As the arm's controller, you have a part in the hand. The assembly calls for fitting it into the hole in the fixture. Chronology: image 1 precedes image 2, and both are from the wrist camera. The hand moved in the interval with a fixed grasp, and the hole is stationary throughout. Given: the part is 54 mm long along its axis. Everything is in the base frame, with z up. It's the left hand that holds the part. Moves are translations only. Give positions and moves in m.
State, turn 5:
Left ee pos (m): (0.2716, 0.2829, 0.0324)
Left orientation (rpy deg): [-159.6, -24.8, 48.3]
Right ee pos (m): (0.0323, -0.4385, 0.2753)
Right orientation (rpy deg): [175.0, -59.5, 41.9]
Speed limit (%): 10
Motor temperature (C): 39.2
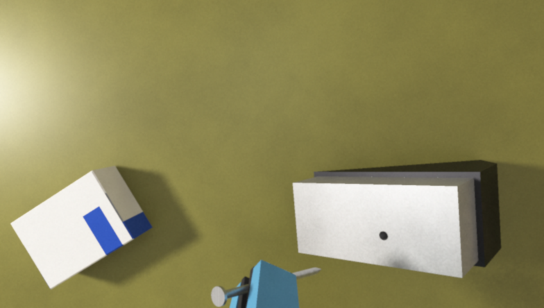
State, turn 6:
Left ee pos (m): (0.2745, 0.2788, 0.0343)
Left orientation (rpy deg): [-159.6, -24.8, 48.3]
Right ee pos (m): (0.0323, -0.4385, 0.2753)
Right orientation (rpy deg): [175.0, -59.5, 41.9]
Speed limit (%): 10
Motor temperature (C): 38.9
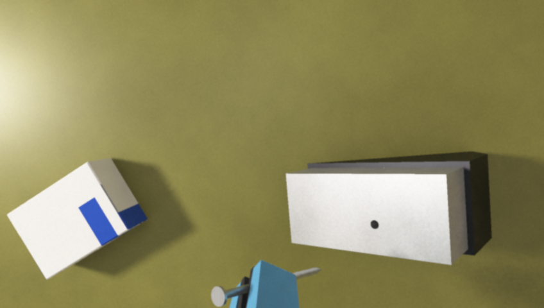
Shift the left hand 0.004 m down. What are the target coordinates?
(0.2745, 0.2788, 0.0303)
